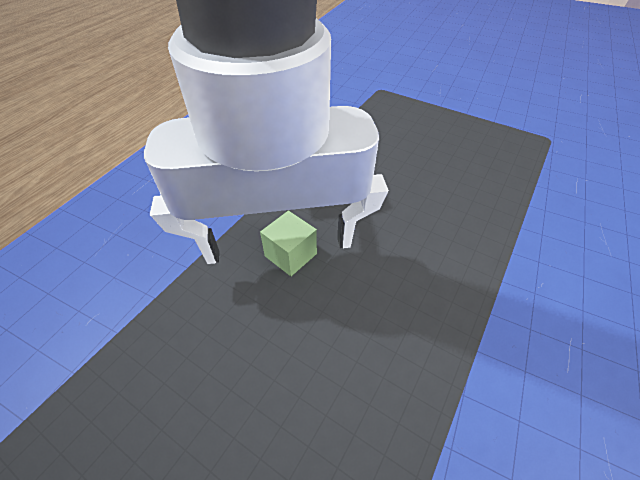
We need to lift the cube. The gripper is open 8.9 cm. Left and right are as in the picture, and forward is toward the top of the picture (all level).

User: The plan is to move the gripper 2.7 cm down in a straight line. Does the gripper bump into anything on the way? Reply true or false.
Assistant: false
